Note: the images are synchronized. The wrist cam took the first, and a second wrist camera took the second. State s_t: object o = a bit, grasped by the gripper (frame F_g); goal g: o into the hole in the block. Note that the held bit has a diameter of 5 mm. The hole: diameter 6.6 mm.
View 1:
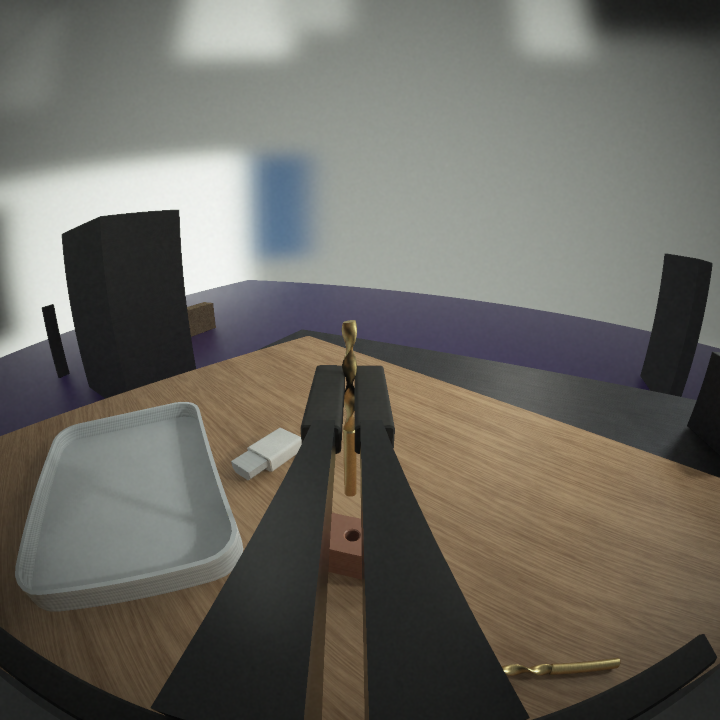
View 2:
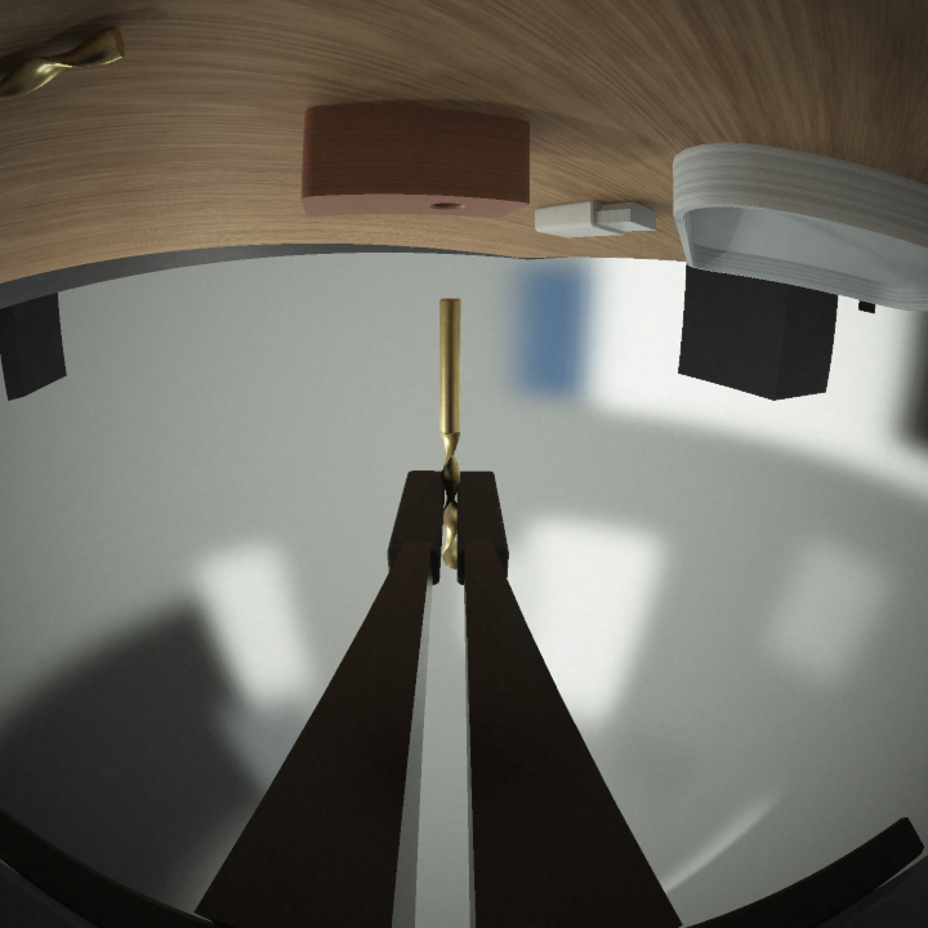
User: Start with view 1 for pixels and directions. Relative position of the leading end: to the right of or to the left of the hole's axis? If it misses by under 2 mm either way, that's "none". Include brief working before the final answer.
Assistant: Leading end at (350, 493), hole at (352, 535)
Gap along the axis ≈ 21.0 mm
Pushed straight in, it lands at (350, 525)
Its miss has a component of 1.3 px to the left
Scale that way ≈ 2.24 px/mm
Offset = 1.3 / 2.24 = 0.6 mm
So: none
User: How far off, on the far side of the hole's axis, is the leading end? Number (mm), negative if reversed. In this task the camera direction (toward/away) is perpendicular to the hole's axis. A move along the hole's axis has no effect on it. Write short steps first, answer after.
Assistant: View 1: leading end at (350, 493), hole at (352, 535)
View 2: leading end at (450, 298), hole at (447, 206)
Let g be the gap along the axis, d the offset away from view 1's camera, and s the offset to the right in view 1
s ≈ -0.6 mm
In view 1 it looks 17.7 mm out along the axis: 0.63 g + 0.78 d = 17.7
In view 2 it looks 21.7 mm out along the axis: 0.98 g + 0.2 d + 0.01 s = 21.7
Solving: g = 21.0 mm, d = 5.8 mm
So: 5.8
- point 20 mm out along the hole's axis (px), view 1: (351, 504)
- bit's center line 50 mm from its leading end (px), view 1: (349, 386)
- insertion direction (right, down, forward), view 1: [-0.01, 0.93, 0.37]
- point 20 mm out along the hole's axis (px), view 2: (447, 294)
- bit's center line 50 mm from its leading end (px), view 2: (450, 494)
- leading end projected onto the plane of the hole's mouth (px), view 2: (451, 211)
